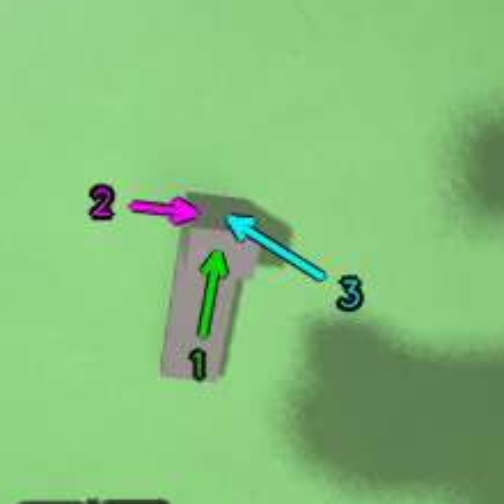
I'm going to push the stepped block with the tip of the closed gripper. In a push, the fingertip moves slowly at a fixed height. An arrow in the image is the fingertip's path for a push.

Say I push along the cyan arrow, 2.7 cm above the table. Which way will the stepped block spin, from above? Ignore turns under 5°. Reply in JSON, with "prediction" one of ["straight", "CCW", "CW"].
{"prediction": "CCW"}
